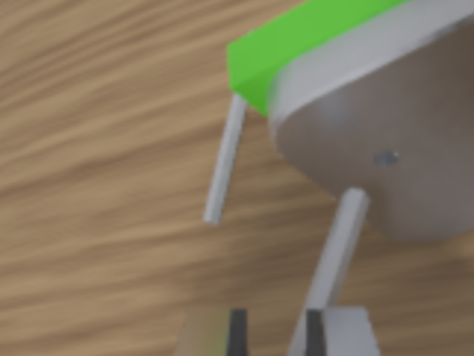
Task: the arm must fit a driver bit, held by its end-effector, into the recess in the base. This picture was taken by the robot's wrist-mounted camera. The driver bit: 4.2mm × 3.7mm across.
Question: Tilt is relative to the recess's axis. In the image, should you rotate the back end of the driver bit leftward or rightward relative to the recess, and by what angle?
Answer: Rightward, 20°

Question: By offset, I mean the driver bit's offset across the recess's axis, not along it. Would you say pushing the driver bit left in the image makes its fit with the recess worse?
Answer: Yes

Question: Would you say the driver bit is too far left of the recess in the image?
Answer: Yes

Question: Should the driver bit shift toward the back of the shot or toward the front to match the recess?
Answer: Toward the back

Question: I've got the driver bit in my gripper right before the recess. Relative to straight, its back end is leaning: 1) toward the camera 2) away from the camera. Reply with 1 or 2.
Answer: 1

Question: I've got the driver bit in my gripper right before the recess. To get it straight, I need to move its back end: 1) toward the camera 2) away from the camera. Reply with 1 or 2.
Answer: 2
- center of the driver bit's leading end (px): (356, 196)
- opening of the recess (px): (386, 158)
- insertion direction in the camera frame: [-0.08, -0.89, 0.45]
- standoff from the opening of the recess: 7.1 mm
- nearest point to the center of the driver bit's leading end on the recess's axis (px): (392, 195)
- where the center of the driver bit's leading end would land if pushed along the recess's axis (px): (351, 159)
